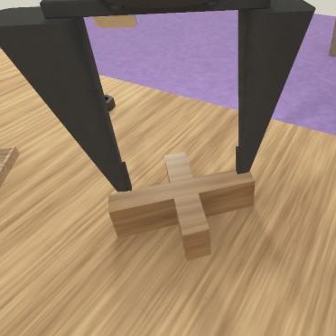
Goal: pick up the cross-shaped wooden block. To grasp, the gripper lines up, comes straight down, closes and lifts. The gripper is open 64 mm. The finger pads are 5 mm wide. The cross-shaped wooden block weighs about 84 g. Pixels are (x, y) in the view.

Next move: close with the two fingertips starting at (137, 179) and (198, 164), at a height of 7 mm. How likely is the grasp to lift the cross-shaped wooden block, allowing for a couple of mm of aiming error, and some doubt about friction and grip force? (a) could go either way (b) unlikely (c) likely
b
